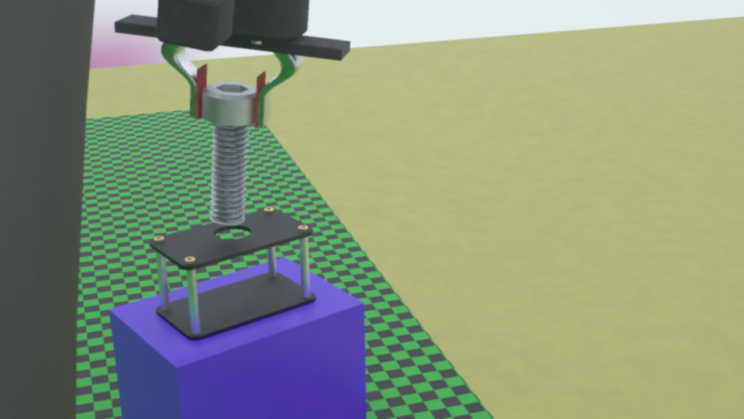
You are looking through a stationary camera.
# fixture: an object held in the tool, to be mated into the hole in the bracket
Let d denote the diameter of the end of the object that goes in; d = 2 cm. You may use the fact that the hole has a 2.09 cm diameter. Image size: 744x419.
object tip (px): (227, 219)
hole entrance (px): (232, 232)
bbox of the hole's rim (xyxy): [213, 225, 250, 239]
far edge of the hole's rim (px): (231, 225)
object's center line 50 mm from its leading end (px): (230, 134)
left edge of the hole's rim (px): (213, 233)
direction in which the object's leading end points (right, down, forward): [-0.08, 0.93, 0.37]
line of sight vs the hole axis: 68.2 degrees
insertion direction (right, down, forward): [0.02, 0.93, 0.36]
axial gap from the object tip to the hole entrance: 9 mm
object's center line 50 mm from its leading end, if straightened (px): (221, 133)
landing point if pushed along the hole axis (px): (228, 235)
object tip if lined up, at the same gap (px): (231, 216)
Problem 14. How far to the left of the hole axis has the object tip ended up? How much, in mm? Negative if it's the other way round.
2
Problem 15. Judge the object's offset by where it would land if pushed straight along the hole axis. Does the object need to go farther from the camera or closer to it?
Farther from the camera, by 5 mm.
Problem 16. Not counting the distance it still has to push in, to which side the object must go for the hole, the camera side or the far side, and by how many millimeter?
To the far side, 5 mm.
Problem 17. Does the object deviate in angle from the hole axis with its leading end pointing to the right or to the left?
left
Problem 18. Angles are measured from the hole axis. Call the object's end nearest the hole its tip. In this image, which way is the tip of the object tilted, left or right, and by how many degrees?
Left, 5.6 degrees
